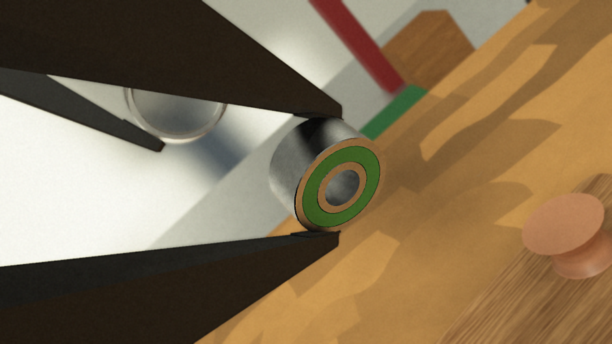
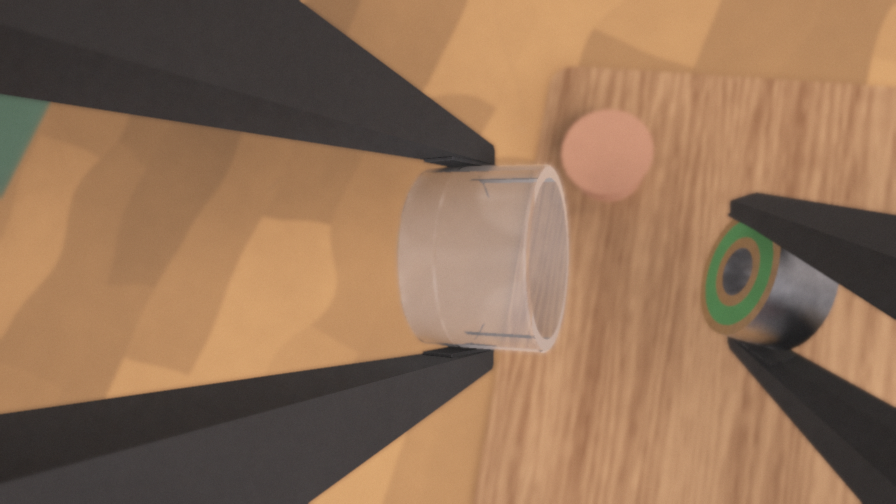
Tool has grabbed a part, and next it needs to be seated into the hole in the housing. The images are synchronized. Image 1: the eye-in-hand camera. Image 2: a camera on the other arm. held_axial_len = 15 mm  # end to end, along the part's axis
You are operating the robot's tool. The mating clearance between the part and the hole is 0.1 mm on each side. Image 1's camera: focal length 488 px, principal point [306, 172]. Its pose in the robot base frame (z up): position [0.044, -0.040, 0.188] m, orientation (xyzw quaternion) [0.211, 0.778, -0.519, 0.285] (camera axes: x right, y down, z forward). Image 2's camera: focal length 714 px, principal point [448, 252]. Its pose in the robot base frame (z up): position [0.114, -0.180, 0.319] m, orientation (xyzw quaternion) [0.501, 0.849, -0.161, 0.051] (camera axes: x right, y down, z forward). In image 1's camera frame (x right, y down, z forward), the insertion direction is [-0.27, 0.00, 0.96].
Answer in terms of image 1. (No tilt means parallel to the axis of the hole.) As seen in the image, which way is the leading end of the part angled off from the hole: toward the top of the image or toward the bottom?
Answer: top
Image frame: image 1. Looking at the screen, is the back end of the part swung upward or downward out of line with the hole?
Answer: downward
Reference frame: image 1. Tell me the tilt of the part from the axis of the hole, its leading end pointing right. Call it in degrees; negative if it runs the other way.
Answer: -17
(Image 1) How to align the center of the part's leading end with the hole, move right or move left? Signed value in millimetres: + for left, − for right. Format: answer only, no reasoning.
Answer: +38.6
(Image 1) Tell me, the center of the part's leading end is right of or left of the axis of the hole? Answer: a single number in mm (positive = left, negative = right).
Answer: -38.6
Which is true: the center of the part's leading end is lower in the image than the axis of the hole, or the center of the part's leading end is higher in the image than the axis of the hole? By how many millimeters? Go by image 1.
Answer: lower, 26.2 mm
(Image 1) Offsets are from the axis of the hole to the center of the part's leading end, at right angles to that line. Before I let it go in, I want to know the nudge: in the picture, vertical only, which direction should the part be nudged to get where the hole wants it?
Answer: Up
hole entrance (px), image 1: [177, 87]
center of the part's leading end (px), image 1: [314, 163]
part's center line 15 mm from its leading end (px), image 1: [342, 187]
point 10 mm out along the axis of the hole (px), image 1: [178, 82]
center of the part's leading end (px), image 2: [737, 271]
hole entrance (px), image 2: [550, 258]
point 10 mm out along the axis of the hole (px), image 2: [603, 259]
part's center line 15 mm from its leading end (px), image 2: [793, 288]
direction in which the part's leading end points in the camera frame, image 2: [-0.95, -0.27, -0.16]
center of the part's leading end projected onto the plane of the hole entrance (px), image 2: [592, 268]
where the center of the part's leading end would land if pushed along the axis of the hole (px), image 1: [287, 164]
